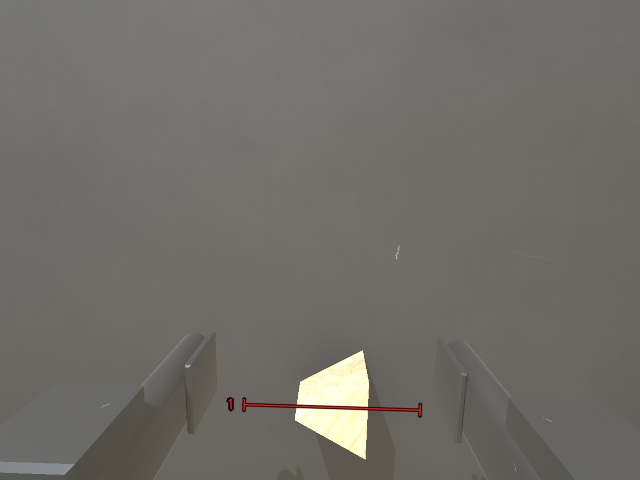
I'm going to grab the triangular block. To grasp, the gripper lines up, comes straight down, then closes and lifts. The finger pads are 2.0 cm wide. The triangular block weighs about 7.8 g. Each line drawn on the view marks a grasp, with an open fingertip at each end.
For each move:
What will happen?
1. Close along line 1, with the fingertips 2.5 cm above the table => It's held firmly, and lifts cleanly.
